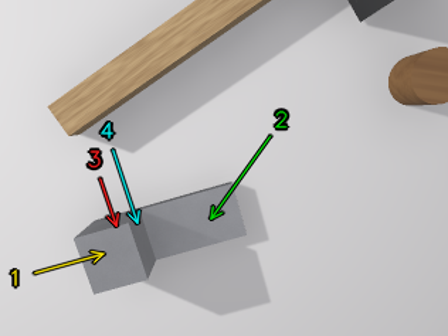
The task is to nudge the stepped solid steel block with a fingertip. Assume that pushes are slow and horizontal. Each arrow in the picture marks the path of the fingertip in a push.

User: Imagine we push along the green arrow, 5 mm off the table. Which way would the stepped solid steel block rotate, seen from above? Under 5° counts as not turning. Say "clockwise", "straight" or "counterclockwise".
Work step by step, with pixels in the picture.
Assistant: The push goes from [270, 136] to [211, 218].
In the picture, it goes mostly down.
The center of mass is at [140, 240]. Projected to the push's height, it's at [143, 235].
The push's line passes right of the center of mass.
Pushing down, right of the center of mass, turns it clockwise.
Answer: clockwise
